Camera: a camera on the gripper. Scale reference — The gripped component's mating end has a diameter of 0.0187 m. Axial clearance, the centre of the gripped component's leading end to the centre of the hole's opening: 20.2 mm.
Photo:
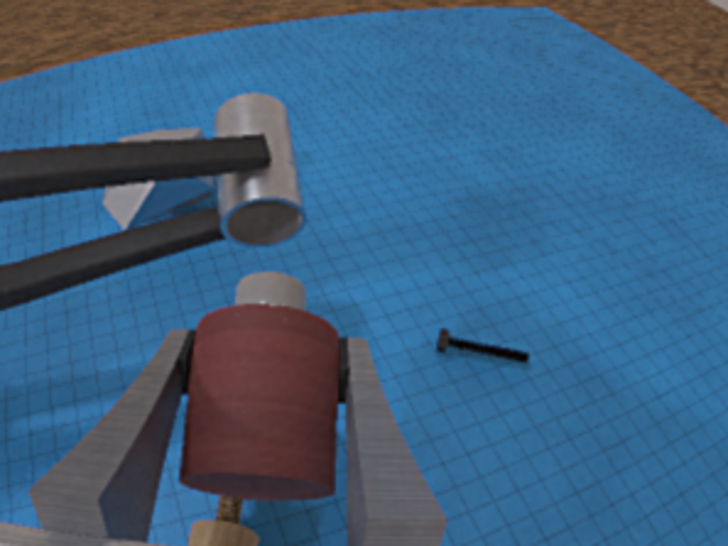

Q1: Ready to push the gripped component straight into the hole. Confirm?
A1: No. Tilt the gripped component's back end 11° right, pivoting on its tip. Move the gripped component 0.2 cm to the near side. Then guide it straight in.
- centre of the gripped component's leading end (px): (271, 288)
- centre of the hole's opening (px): (263, 223)
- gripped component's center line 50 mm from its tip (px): (257, 474)
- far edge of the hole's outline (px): (266, 244)
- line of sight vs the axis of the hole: 54°
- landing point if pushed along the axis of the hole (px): (264, 227)
